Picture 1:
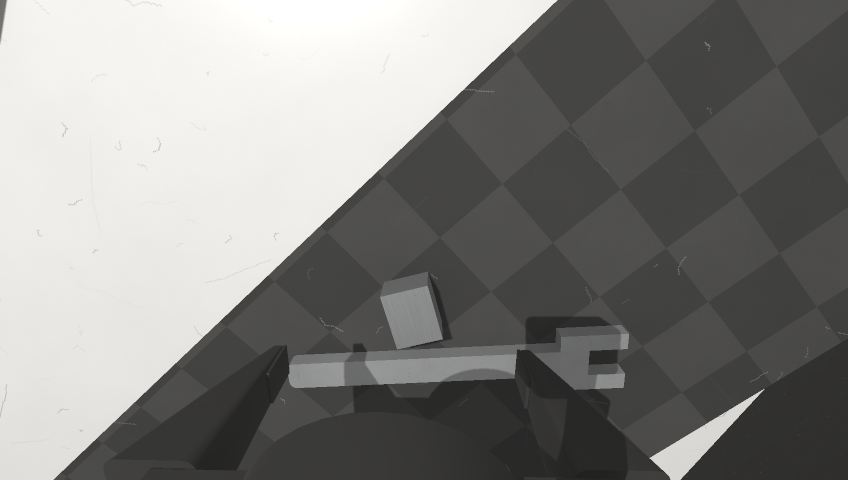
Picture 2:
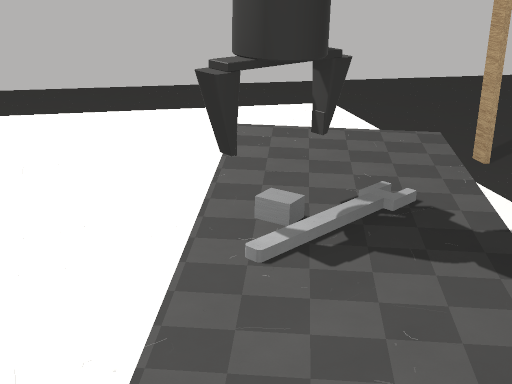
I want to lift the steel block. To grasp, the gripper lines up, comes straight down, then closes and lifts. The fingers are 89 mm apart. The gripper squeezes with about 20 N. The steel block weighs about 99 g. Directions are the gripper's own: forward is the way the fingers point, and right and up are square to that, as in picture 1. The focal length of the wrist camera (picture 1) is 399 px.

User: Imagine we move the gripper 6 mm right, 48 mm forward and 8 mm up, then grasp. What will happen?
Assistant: It's held firmly, and lifts cleanly.

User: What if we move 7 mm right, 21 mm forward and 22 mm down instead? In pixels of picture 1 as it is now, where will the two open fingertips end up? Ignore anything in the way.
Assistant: (323, 373) and (517, 377)

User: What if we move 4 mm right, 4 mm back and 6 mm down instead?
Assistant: (297, 378) and (527, 383)

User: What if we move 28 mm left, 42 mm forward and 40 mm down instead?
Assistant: (269, 376) and (439, 379)

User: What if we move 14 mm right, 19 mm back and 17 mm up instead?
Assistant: (306, 349) and (573, 354)

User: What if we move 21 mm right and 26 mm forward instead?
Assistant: (353, 326) and (551, 329)

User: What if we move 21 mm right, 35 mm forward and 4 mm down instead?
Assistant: (357, 324) and (543, 327)

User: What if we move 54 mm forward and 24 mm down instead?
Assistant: (326, 338) and (491, 341)
